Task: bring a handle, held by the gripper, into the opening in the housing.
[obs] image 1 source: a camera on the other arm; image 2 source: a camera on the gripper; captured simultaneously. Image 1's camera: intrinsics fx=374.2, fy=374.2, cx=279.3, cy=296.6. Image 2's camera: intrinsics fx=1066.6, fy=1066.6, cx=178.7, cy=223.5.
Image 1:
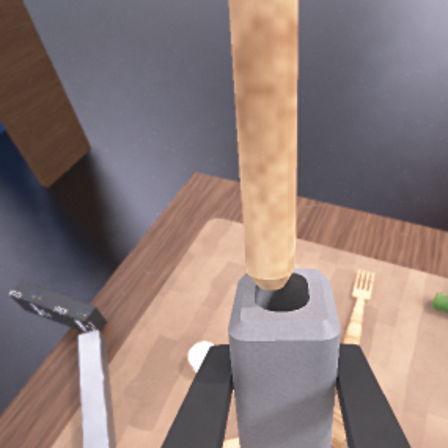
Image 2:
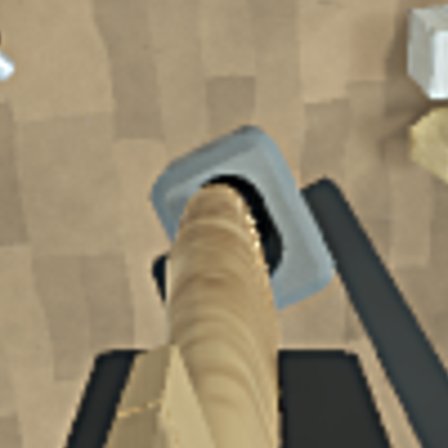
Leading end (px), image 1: (272, 279)
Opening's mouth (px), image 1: (281, 289)
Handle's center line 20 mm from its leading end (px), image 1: (269, 182)
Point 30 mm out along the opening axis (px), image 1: (280, 136)
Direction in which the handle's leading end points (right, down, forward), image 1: [0.01, 0.87, 0.50]
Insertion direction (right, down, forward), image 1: [0.01, 0.87, 0.50]
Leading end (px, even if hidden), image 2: (223, 233)
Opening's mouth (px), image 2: (237, 229)
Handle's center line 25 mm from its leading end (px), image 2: (223, 259)
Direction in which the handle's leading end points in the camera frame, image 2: [0.04, -0.12, 0.99]
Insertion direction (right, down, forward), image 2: [0.04, -0.12, 0.99]
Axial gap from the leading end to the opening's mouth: 2.1 mm
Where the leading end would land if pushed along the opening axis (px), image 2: (223, 231)
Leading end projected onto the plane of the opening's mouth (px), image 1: (272, 288)
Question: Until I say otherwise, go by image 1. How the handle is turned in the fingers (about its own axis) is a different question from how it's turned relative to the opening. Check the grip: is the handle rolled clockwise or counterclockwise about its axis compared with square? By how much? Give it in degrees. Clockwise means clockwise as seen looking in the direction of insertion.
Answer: 20° counterclockwise
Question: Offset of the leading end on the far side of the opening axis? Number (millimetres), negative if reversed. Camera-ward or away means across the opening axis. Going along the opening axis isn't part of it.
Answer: 0.7
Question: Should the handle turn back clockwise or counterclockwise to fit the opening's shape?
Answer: counterclockwise
